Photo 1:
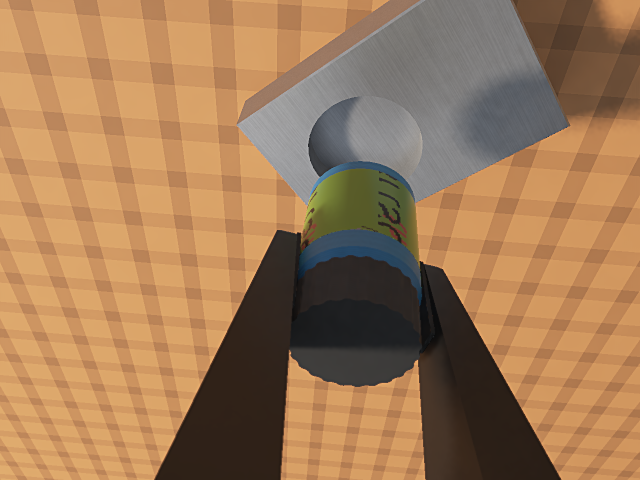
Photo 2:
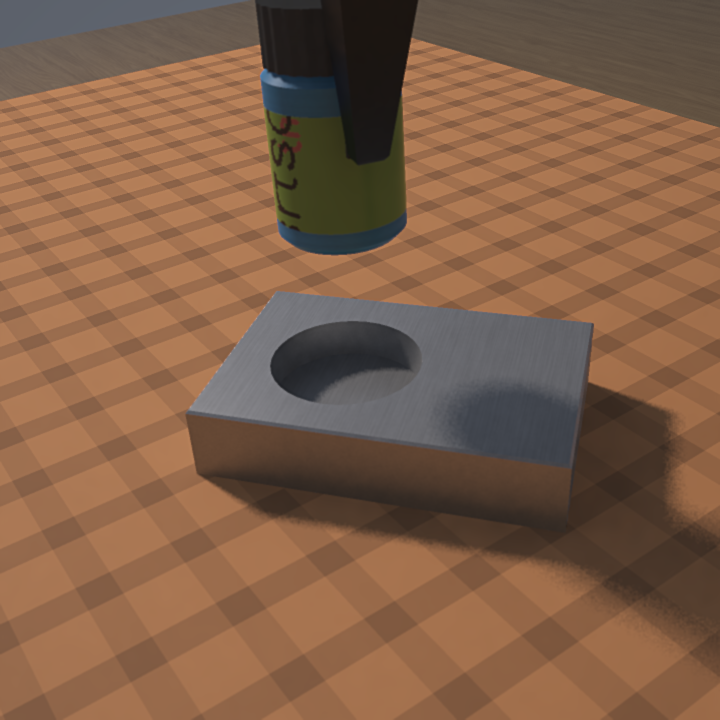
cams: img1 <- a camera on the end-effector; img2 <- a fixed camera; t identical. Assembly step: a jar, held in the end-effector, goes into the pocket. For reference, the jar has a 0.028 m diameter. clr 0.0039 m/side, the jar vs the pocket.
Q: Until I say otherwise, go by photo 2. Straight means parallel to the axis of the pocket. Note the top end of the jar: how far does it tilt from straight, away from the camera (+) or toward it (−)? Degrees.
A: 2°
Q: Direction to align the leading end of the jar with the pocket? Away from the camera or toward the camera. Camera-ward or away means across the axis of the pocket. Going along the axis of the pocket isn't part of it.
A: Toward
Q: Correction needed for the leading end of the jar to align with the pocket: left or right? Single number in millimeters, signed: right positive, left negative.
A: -1.3
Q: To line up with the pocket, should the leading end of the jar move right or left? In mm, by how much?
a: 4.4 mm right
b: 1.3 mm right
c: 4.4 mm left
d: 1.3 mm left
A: d
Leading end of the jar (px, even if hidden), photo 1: [361, 202]
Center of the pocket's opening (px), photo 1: [364, 149]
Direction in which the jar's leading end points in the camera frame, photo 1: [0.11, -0.64, 0.76]
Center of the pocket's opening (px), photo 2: [346, 360]
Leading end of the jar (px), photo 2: [343, 232]
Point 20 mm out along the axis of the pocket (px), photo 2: [340, 284]
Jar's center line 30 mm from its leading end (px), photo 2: [332, 93]
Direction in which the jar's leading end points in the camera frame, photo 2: [0.06, 0.85, 0.52]
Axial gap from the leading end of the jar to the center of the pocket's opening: 31.8 mm
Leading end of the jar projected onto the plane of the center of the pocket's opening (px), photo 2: [351, 354]
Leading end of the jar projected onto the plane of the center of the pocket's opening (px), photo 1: [361, 142]
